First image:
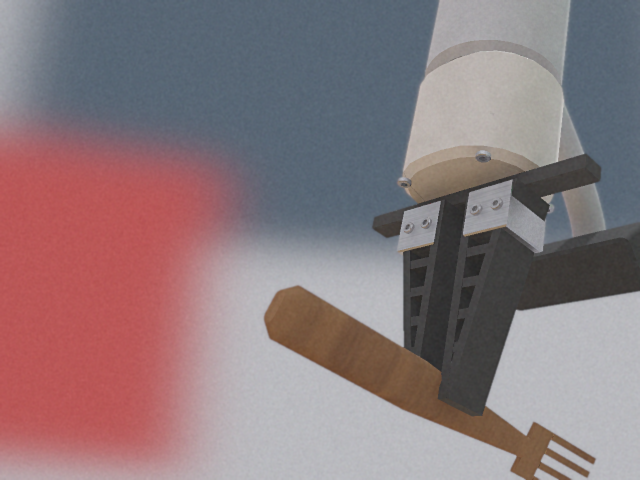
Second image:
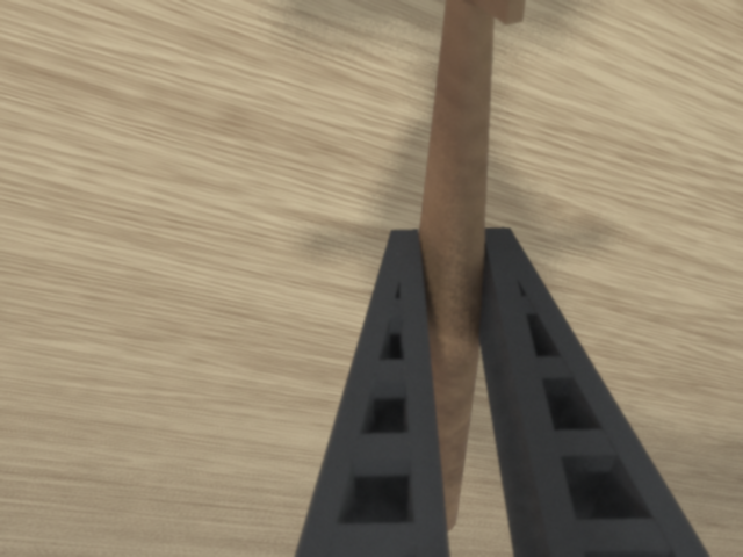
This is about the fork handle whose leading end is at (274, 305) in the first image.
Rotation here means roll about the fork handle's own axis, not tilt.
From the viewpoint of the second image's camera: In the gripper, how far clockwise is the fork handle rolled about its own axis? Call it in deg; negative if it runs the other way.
-22

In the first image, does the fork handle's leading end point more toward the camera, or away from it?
toward

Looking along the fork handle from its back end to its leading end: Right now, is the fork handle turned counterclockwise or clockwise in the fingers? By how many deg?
22 deg counterclockwise

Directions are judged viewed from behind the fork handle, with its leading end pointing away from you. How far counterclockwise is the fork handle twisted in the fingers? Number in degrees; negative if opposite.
+22
